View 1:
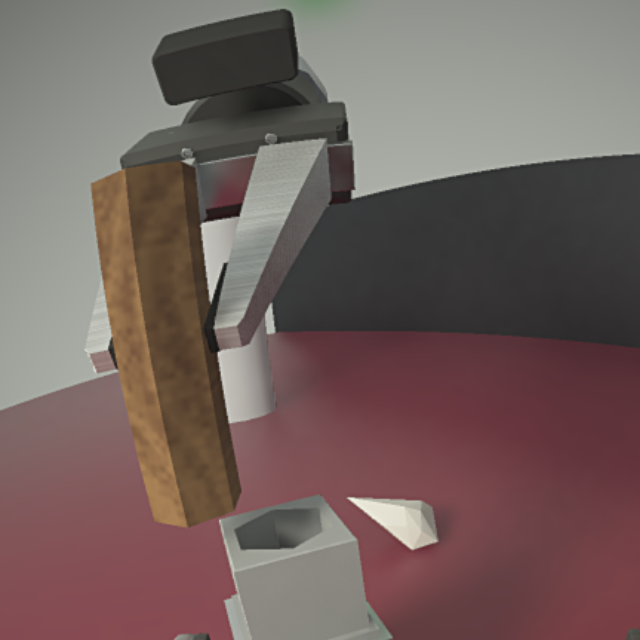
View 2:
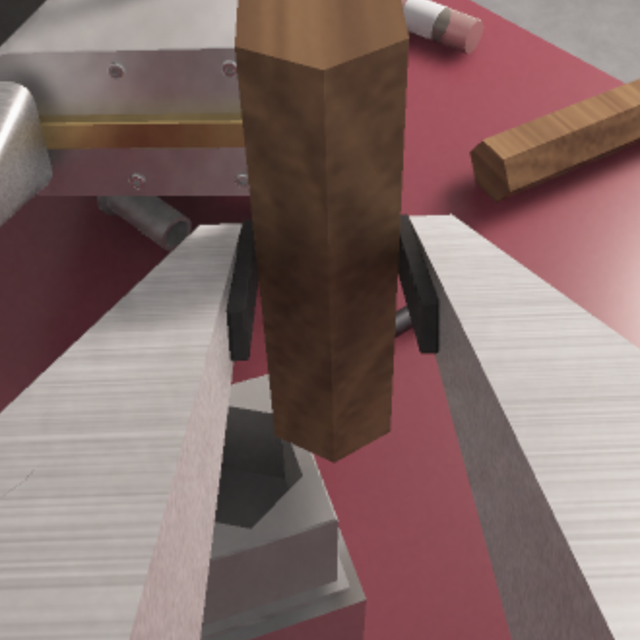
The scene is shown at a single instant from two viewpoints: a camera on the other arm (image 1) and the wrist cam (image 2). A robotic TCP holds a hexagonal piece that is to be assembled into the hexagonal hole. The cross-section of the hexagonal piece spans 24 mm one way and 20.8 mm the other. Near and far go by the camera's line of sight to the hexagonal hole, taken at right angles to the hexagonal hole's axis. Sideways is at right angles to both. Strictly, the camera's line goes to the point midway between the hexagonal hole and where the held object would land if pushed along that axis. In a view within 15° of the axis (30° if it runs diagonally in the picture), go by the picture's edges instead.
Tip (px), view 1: [198, 505]
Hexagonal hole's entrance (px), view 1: [281, 527]
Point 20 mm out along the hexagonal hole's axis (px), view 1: [268, 455]
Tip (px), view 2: [331, 406]
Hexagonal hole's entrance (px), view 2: [230, 462]
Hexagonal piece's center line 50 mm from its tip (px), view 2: [325, 204]
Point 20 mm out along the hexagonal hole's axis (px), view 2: [222, 403]
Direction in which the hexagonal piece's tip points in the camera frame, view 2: [0.05, 0.74, 0.67]
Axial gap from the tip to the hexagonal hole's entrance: 11 mm
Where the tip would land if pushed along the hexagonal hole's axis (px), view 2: [330, 437]
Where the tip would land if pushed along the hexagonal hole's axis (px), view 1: [208, 544]
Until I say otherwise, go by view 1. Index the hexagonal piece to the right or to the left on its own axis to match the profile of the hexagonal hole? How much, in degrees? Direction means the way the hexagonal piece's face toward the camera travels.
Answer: Right, 17 degrees
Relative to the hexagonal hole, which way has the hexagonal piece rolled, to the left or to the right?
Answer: Left
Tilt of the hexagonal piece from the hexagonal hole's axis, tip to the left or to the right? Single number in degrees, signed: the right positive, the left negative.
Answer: 0
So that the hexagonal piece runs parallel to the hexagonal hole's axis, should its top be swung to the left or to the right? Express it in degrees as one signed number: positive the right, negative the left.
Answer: 0
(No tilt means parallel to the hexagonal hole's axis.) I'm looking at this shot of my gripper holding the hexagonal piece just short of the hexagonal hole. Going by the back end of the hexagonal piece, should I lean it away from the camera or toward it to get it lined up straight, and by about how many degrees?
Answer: Away from the camera, 3°
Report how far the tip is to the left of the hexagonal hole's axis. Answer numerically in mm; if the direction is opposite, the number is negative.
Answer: +20
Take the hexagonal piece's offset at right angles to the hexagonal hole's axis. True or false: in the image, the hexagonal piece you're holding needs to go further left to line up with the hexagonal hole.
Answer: False
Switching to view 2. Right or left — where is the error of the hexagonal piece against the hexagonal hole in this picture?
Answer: Right
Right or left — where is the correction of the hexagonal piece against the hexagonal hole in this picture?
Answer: Left
